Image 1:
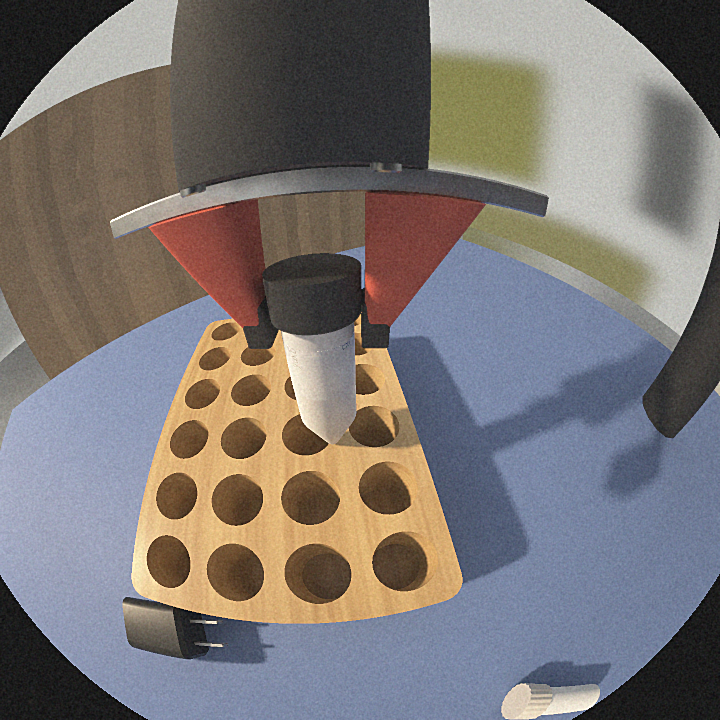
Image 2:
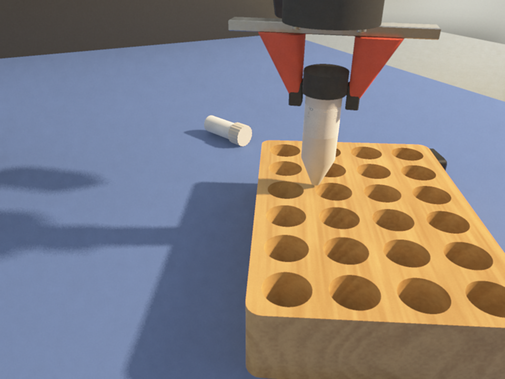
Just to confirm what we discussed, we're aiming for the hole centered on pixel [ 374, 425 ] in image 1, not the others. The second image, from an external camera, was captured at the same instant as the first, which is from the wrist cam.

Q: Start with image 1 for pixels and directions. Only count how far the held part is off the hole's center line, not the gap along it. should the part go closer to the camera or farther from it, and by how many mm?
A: farther from the camera, 9 mm
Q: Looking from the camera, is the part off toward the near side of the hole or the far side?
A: Near side
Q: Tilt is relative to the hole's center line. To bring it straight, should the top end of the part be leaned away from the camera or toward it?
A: Lean it 3 degrees toward the camera.
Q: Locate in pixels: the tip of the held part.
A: (332, 439)
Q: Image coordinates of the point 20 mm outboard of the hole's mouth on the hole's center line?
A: (376, 399)
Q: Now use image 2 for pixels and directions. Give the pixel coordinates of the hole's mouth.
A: (285, 189)
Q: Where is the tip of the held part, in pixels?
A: (315, 183)
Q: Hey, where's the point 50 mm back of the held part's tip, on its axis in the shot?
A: (322, 115)
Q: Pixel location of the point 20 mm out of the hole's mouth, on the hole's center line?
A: (287, 163)
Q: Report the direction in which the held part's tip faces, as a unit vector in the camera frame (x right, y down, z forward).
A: [-0.01, 0.85, 0.53]
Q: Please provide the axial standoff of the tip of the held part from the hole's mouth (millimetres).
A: 2 mm
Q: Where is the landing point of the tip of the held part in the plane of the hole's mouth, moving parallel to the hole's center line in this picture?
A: (315, 186)
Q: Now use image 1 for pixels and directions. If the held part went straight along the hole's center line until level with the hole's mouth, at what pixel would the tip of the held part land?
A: (333, 441)
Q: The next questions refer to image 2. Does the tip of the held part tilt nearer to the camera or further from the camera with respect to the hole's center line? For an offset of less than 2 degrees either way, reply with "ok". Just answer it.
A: Further
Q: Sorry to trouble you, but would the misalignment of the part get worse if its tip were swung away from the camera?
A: Yes
